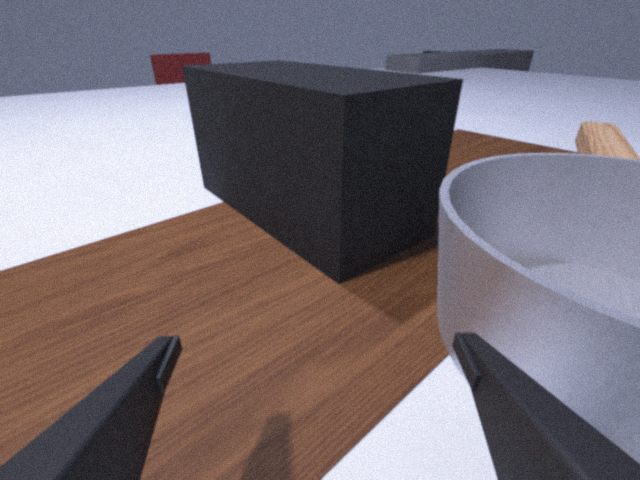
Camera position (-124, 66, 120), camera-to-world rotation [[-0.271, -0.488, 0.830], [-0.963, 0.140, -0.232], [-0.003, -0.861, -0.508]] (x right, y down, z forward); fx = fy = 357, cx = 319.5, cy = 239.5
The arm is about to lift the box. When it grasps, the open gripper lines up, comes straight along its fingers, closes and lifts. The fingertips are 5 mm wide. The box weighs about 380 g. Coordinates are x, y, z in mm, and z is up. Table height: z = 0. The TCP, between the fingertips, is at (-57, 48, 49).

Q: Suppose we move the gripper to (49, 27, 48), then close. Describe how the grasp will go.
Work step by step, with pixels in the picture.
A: Open fingertips: (233, 189) and (370, 188)
Their height above the table: 48 mm
Way in: a finger hits the box at (373, 198).
Answer: A finger hits the box on the way in.
